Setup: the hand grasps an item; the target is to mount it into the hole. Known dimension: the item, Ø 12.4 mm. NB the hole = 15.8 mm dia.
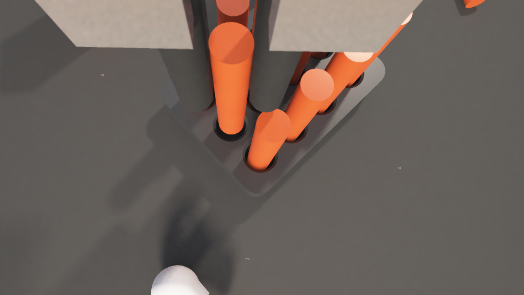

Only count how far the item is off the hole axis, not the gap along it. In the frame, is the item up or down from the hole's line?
It's down from the line in the frame.
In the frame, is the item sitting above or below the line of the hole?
Below
